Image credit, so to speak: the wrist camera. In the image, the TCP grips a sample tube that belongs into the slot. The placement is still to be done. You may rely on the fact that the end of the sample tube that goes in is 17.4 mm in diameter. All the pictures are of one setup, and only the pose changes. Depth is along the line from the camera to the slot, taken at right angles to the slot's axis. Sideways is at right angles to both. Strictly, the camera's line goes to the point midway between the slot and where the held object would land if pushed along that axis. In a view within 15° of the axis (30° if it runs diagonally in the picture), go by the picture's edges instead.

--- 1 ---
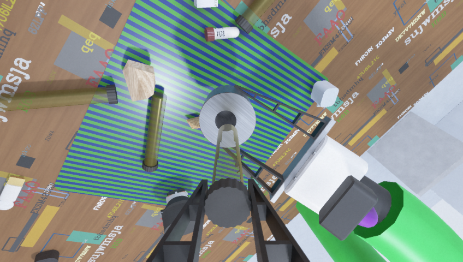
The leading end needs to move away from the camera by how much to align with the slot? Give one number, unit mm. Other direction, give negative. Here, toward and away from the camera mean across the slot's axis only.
-4.4
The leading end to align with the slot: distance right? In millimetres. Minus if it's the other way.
-2.1
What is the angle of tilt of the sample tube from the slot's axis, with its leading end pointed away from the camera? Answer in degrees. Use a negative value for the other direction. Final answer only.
0.0
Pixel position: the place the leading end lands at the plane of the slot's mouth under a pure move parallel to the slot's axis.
(227, 125)
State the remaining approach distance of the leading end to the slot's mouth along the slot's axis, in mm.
Hard to tell from nearly end-on: roughly 9 to 35 mm. A look from the side would help.

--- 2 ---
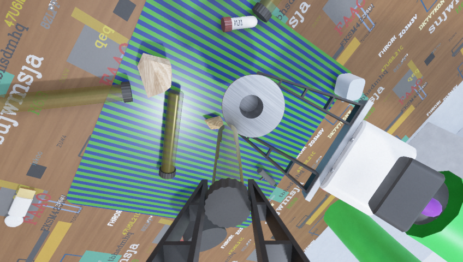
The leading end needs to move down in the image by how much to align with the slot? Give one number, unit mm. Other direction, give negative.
-22.9
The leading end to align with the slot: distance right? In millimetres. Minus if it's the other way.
20.7
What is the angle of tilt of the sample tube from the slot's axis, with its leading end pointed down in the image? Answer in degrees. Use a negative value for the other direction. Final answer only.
-5.6
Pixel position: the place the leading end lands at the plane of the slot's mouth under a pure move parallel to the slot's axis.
(227, 132)
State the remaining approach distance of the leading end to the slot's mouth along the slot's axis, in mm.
Hard to tell from nearly end-on: roughly 0 to 13 mm. A look from the side would help.

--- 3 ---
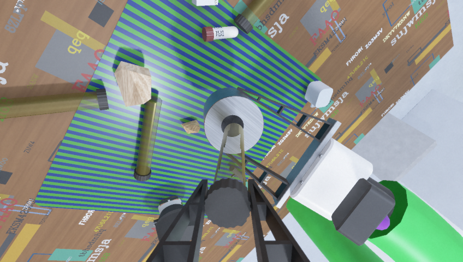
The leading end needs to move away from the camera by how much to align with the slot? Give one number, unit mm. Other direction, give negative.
-2.3
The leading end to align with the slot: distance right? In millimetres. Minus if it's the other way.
1.0
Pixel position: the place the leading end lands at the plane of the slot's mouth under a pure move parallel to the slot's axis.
(232, 128)
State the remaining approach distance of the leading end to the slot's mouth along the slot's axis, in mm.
Hard to tell at this size: roughly 0 to 20 mm. A closer look would settle it.

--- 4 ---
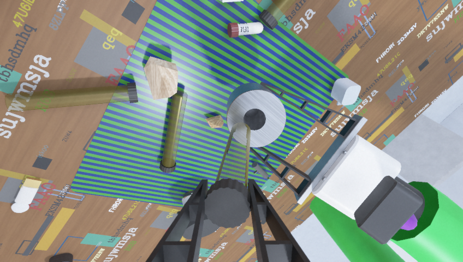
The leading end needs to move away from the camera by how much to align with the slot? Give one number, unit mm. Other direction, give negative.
-2.8
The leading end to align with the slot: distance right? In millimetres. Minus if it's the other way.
14.8
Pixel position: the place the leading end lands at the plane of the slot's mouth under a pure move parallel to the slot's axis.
(240, 126)
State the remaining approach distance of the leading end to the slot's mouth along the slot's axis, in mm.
Hard to tell at this size: roughly 0 to 26 mm. A closer look would settle it.

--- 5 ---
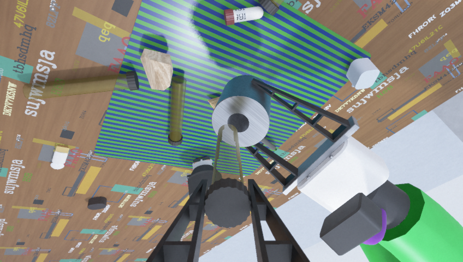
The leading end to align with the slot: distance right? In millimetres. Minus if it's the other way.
6.5
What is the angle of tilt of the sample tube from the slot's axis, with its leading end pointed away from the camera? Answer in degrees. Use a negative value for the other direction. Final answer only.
16.6
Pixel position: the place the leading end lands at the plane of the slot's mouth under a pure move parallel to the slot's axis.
(231, 121)
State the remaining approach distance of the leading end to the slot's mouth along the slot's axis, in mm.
21.4 mm

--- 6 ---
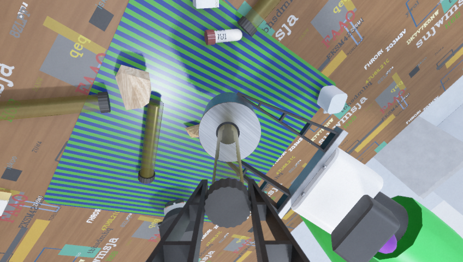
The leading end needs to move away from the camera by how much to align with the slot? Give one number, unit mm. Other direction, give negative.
0.0
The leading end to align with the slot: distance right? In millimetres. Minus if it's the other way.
0.0
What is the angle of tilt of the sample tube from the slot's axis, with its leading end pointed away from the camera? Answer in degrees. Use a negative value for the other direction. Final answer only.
0.0
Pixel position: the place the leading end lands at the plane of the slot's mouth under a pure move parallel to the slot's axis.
(227, 133)
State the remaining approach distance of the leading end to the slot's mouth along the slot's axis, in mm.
Hard to tell at this size: roughly 0 to 9 mm. A closer look would settle it.

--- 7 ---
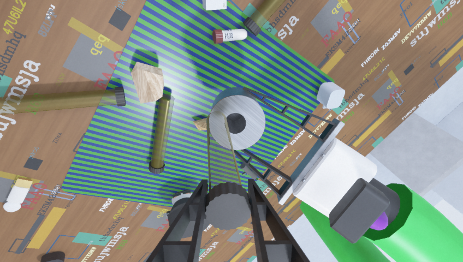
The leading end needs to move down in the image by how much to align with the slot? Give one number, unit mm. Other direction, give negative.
9.9
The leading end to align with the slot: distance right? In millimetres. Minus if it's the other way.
17.0
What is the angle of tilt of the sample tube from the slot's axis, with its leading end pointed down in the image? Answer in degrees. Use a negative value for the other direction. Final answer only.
-7.3
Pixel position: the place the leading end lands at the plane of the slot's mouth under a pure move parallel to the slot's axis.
(217, 113)
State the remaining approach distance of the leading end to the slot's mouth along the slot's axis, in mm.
Hard to tell at this size: roughly 9 to 36 mm. A closer look would settle it.

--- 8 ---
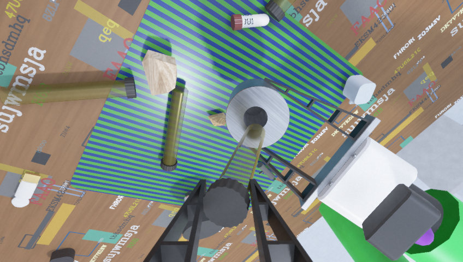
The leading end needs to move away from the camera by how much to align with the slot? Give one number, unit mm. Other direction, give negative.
-12.6
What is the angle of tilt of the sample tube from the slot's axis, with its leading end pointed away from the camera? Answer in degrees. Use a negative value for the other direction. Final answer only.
2.0
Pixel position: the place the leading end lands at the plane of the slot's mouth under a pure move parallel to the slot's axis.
(255, 132)
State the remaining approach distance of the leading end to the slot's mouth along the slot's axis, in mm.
Hard to tell from nearly end-on: roughly 0 to 10 mm. A look from the side would help.
